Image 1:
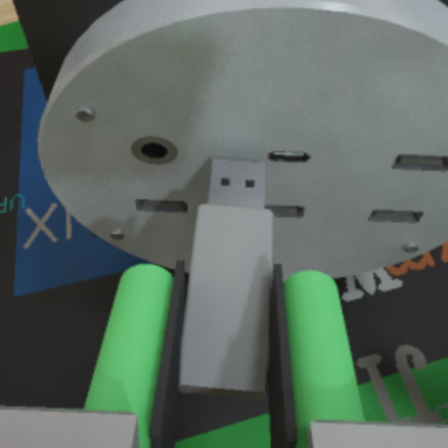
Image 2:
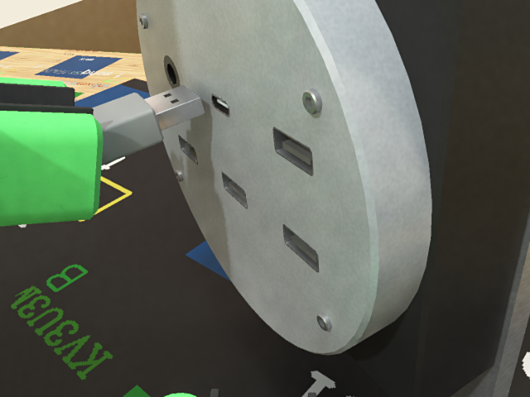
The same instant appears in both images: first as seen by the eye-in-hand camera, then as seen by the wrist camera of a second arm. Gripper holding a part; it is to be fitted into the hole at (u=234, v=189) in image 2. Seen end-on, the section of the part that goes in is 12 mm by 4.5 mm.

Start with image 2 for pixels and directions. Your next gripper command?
Tilt the part's back end 3 degrees up in the image and 4 degrees toward the camera, pivoting on its tip. Move the part 0.0255 m down in the image and 0.0008 m away from the camera. Then guide it straight in.

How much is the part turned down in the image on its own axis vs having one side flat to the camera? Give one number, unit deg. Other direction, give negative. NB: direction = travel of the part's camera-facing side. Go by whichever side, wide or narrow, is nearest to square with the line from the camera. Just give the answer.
+22
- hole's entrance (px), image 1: (278, 211)
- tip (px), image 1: (239, 164)
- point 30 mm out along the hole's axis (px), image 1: (283, 335)
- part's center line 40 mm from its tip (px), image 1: (223, 368)
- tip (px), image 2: (194, 98)
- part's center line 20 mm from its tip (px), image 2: (119, 127)
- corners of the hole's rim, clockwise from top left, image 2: (221, 171), (244, 191), (247, 208), (224, 188)
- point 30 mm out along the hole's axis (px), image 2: (125, 233)
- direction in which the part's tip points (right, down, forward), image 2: [0.86, -0.41, 0.31]
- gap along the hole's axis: 0.0020 m
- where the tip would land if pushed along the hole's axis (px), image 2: (201, 96)
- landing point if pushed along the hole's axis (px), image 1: (239, 157)

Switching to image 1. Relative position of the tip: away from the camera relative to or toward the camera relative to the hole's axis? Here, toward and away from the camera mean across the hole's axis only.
toward

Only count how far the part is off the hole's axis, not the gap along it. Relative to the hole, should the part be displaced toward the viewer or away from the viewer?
Away from the viewer
